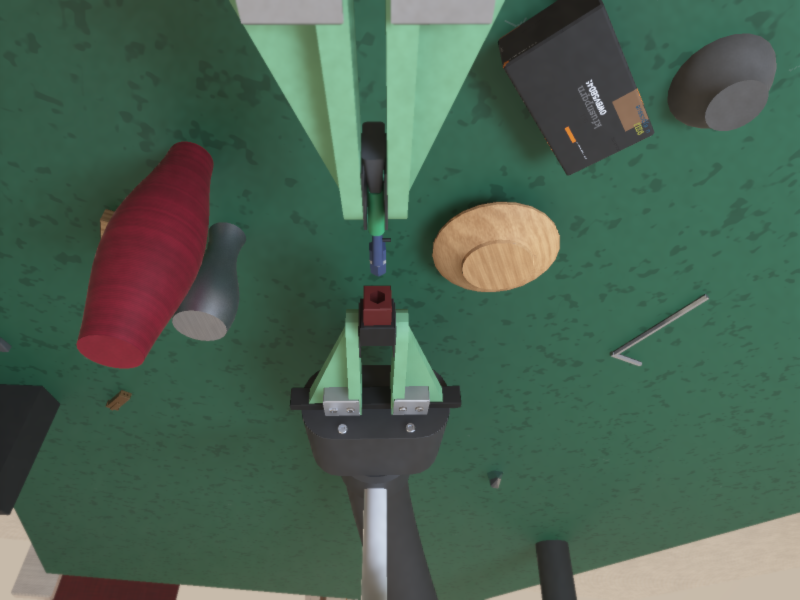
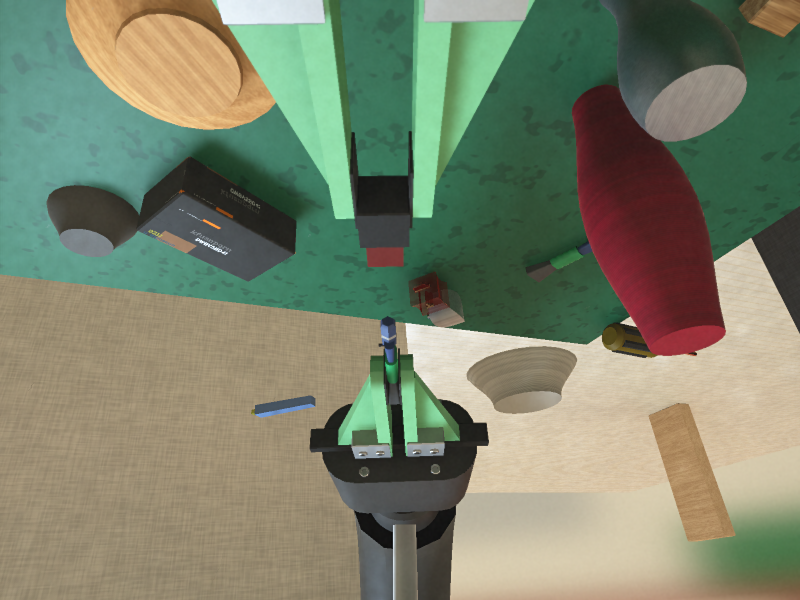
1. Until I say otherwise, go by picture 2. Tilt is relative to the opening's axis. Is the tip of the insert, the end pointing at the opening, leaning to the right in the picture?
No

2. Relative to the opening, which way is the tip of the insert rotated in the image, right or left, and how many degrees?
Left, 2 degrees

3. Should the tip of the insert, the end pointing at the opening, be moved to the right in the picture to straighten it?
Yes

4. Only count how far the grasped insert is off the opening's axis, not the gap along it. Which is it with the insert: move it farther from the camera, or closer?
Move it farther from the camera, 8.2 mm.

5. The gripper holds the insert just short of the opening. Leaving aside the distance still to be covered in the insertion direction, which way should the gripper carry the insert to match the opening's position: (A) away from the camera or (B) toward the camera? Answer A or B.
A

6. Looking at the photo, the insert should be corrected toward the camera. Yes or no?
No
